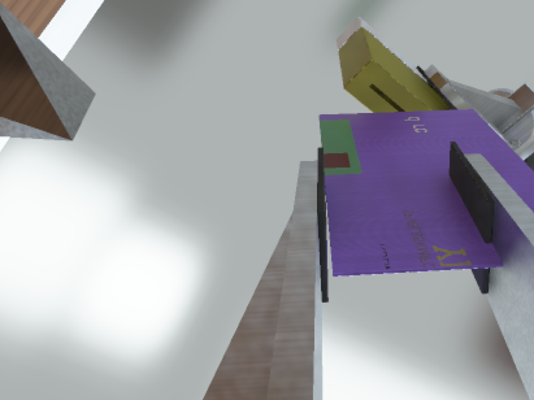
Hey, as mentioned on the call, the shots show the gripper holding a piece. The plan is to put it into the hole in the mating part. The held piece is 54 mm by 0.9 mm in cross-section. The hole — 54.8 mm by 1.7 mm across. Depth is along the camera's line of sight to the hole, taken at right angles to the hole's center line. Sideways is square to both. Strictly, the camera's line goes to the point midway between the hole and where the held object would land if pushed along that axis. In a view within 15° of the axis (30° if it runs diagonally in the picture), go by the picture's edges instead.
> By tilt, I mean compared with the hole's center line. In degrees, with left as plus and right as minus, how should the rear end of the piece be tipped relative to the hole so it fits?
+4°
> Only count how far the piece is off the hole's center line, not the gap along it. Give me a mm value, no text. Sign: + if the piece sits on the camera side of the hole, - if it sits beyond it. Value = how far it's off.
12.2
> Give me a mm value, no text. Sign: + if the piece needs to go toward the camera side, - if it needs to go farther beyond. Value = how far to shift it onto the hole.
-12.2
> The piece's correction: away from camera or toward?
Away from the camera.
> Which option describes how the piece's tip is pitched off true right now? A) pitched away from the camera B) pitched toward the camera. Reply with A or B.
A
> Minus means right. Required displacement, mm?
-7.0 mm
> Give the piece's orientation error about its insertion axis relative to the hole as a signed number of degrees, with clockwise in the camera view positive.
-43°
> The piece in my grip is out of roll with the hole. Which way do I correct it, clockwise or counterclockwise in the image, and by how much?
Clockwise, by 43°.
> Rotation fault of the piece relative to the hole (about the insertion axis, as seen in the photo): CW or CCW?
CCW
